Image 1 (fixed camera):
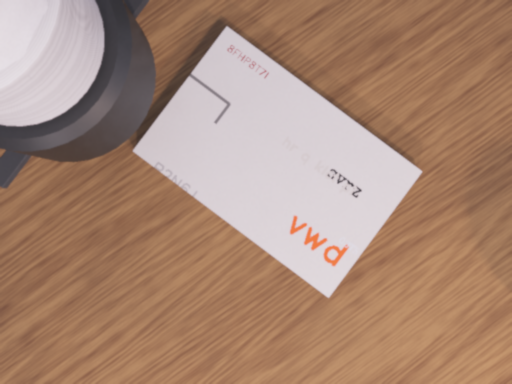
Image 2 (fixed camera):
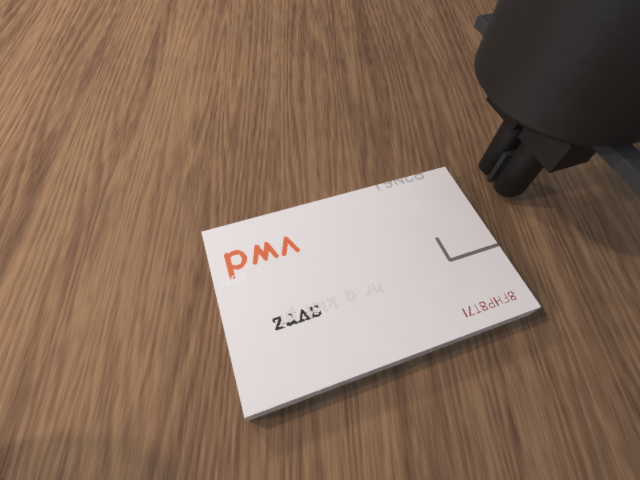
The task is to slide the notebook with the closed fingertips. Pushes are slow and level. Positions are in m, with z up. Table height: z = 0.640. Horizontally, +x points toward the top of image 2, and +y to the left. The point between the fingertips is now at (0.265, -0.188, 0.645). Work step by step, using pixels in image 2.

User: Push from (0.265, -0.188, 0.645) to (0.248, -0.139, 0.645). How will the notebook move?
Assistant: Center of mass: (362, 273)
Path: (500, 177) to (416, 201)
Looking along the push, its line passes 0.030 m right of the center of mass.
Pushing on the right turns it counterclockwise.
Answer: It slides, and turns counterclockwise by about 5° (seen from above).
